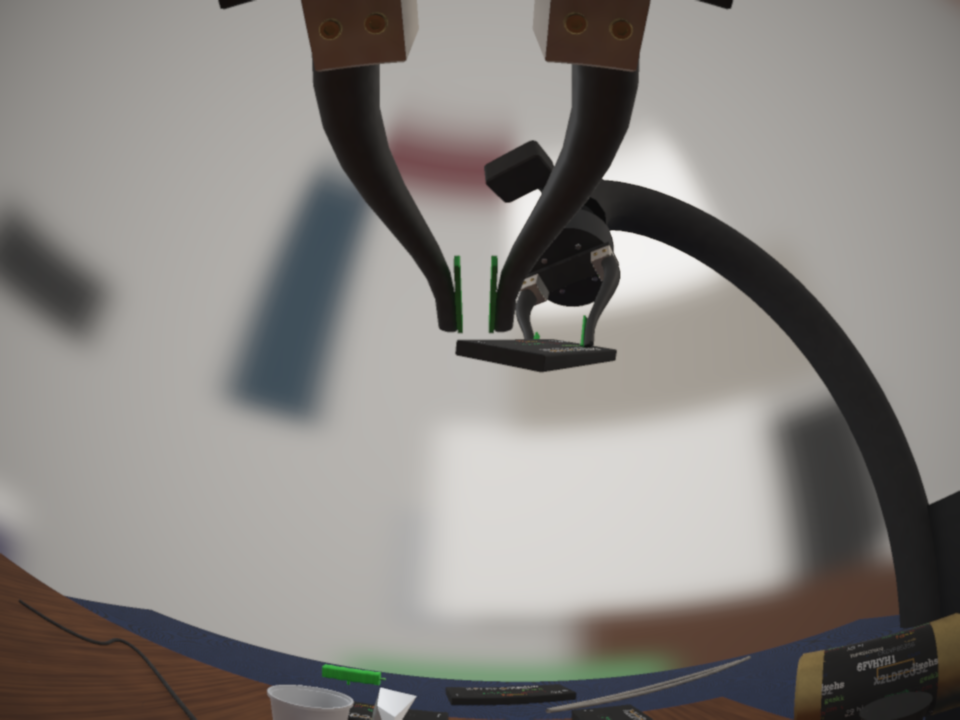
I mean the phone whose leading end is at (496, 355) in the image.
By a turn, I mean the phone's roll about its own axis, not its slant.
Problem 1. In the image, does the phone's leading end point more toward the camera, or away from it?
toward

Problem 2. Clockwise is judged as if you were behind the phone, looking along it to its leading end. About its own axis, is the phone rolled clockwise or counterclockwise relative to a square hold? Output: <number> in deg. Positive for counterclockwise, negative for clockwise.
25.6
